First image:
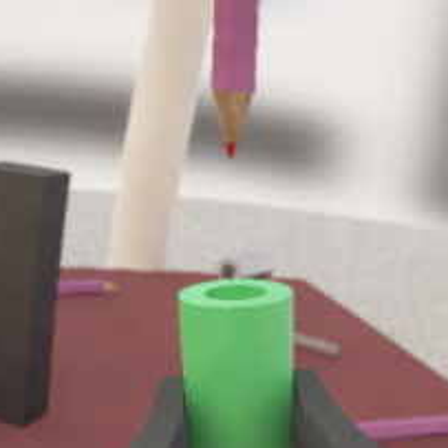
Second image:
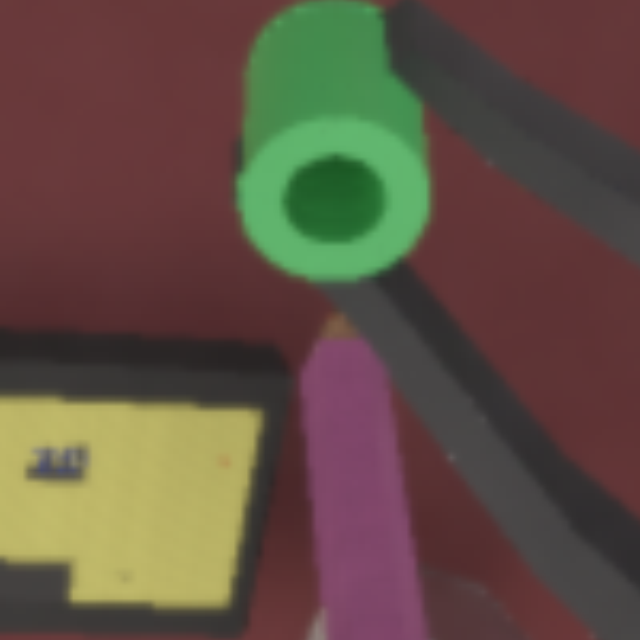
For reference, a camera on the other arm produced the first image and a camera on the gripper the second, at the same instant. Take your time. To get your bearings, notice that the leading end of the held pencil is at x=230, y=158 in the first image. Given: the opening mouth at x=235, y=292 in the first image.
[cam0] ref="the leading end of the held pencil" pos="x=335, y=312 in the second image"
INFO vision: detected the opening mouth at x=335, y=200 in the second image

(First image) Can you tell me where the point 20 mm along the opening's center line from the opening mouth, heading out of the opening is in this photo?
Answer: x=232, y=200

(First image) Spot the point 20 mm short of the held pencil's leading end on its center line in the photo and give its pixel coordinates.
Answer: x=234, y=62

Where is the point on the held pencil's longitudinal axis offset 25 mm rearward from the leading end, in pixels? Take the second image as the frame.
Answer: x=348, y=419

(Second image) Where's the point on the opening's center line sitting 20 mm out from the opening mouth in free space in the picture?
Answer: x=336, y=275

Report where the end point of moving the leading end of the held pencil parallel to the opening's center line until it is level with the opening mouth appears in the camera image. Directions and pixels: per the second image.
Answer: x=333, y=200

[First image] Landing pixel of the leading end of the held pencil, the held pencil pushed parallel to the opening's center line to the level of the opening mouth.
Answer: x=234, y=292

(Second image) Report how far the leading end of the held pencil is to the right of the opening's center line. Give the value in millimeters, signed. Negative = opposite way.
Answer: -0.2

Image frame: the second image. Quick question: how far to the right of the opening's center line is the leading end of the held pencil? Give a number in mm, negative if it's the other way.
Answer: -0.2

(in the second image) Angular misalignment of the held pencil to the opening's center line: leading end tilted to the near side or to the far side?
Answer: far side

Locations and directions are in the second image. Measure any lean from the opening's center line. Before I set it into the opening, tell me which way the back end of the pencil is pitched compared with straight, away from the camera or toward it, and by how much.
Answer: Toward the camera by 2°

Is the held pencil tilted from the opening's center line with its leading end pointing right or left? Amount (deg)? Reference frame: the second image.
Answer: left, 3°
